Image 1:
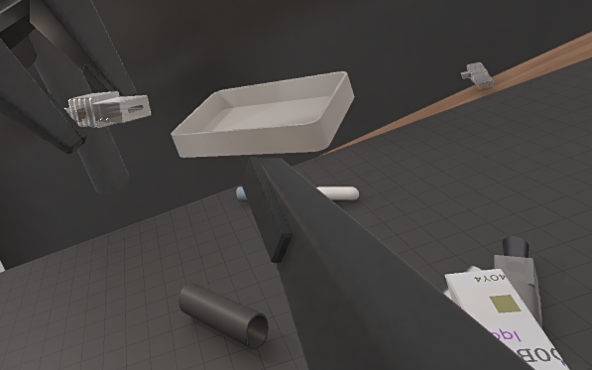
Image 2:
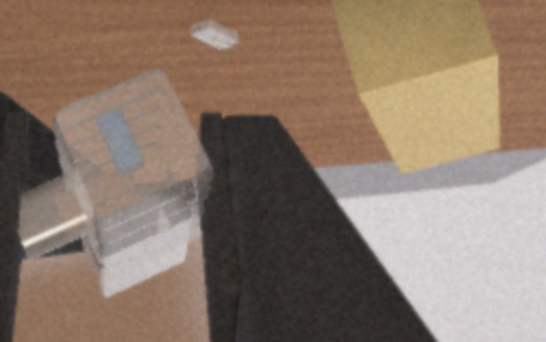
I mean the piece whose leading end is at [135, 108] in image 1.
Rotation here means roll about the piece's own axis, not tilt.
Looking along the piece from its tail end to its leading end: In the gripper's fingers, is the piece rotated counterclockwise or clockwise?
Counterclockwise
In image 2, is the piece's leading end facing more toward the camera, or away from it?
Away
